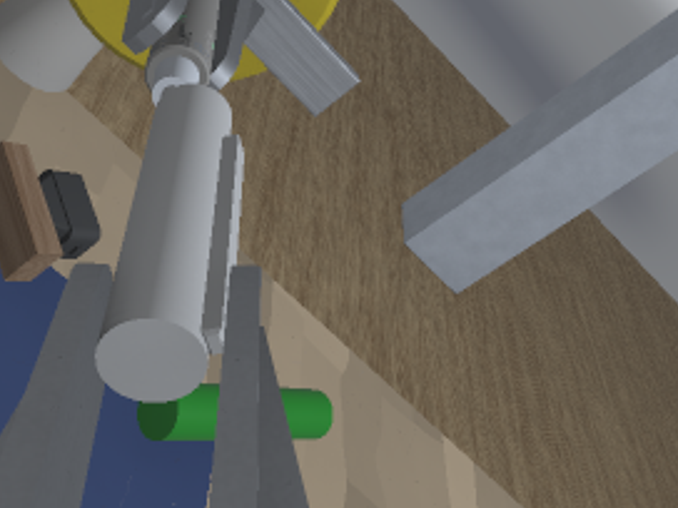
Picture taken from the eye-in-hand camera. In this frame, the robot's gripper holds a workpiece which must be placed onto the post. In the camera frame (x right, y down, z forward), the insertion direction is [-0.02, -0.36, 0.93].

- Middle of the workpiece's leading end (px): [193, 116]
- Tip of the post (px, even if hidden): [169, 109]
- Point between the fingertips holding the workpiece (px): [172, 287]
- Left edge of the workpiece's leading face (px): [155, 109]
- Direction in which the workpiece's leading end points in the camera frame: [0.00, -0.43, 0.90]
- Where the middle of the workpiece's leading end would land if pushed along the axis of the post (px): [197, 88]
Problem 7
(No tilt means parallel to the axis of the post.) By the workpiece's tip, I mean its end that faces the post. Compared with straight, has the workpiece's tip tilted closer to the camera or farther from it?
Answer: Closer to the camera.
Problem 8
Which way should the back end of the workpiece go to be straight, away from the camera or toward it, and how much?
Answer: Toward the camera, 5 degrees.
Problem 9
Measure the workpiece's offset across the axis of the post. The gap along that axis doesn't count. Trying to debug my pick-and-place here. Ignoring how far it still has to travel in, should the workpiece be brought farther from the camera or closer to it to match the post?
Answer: Farther
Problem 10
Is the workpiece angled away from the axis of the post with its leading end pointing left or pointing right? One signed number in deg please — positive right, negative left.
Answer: 0
